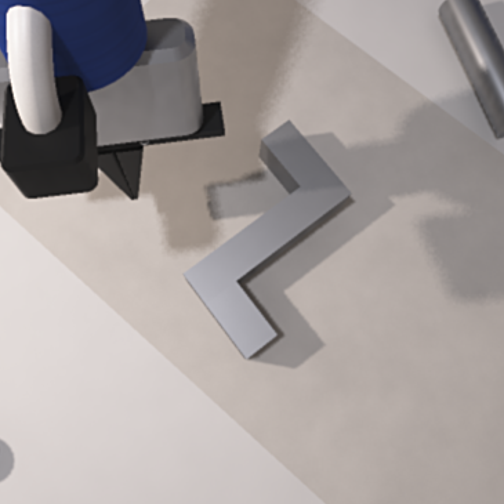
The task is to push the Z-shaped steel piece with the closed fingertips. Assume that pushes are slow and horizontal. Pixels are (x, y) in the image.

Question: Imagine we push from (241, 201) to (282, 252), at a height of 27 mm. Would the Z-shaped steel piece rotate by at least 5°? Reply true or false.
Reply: false
